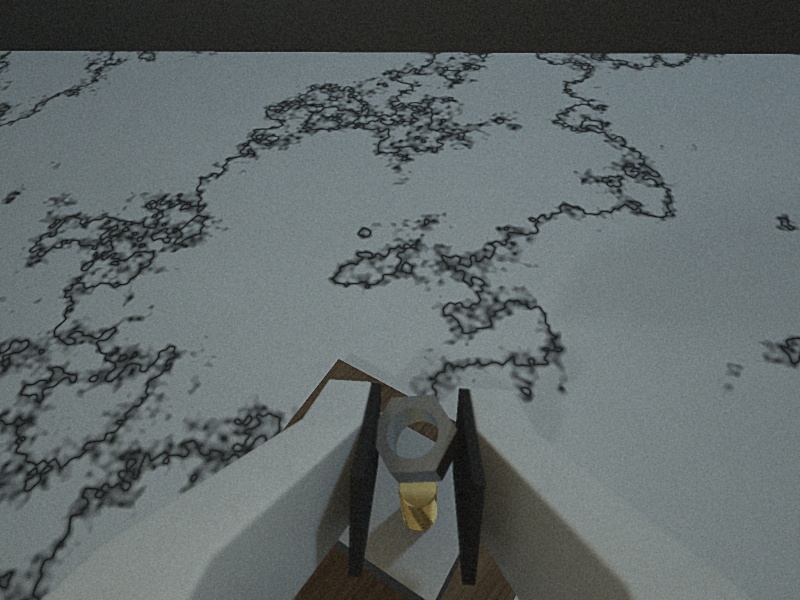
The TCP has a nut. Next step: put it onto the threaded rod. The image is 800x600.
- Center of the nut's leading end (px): (420, 445)
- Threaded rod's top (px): (417, 487)
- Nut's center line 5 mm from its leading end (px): (415, 437)
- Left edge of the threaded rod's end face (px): (398, 488)
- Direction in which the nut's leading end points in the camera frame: [0.23, 0.54, 0.81]
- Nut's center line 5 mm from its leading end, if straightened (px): (420, 436)
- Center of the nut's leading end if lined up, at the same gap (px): (415, 456)
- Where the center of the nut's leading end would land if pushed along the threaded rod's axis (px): (421, 476)

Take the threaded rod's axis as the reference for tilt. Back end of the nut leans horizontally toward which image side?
Left

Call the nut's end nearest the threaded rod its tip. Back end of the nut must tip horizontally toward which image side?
Right

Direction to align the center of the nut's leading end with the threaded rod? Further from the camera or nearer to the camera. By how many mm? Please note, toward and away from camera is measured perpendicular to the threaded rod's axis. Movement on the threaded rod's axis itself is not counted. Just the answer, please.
Nearer, 3 mm

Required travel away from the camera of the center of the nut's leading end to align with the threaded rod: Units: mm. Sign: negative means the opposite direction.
-3
